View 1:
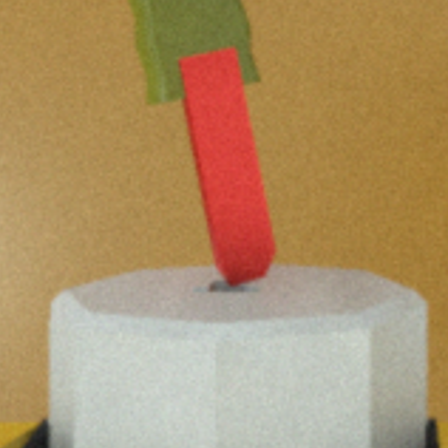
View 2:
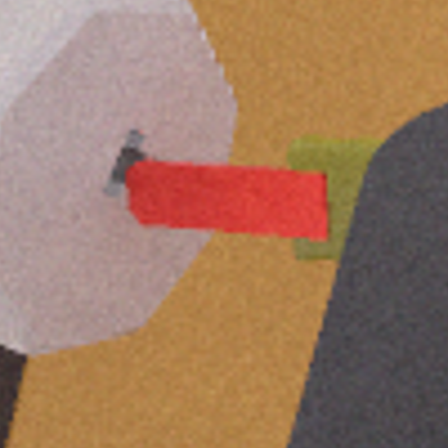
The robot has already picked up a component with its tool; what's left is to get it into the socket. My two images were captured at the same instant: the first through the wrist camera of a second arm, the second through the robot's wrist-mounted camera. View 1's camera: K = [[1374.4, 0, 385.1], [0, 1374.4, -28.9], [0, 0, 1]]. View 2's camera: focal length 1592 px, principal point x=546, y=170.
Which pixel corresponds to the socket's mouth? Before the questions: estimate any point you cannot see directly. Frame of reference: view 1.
x=227, y=286
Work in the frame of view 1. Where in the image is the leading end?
x=242, y=280
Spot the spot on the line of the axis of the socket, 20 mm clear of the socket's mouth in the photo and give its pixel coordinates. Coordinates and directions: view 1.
x=229, y=25
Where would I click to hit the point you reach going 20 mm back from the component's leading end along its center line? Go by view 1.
x=191, y=25
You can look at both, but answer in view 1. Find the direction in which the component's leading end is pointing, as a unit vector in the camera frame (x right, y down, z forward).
[0.20, 0.98, -0.02]
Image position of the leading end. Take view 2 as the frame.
x=139, y=186
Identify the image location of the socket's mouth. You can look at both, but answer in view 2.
x=137, y=170
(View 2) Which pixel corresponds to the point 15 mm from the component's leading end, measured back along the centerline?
x=310, y=198
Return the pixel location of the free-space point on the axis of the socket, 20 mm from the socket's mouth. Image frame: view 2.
x=358, y=243
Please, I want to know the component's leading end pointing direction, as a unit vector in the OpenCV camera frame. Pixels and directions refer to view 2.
[-0.91, -0.05, 0.42]
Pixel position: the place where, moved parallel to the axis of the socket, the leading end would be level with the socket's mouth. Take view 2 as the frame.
x=134, y=185
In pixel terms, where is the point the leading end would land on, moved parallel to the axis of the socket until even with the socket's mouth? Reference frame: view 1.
x=242, y=285
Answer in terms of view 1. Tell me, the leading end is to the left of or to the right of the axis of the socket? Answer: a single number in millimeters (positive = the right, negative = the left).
1.1
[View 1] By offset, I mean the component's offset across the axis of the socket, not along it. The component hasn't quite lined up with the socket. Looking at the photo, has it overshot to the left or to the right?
It has overshot to the right.
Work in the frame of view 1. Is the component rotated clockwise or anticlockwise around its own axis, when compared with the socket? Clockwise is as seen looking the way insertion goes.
Anticlockwise
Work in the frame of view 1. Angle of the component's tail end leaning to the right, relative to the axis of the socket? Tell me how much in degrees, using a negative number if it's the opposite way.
-12
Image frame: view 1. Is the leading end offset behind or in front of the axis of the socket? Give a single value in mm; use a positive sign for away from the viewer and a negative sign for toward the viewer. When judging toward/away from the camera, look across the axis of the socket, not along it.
0.2
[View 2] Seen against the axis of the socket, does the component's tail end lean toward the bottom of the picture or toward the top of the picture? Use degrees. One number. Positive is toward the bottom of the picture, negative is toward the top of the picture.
-12
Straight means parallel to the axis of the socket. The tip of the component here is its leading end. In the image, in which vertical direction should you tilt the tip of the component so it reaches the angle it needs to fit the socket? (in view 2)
Up
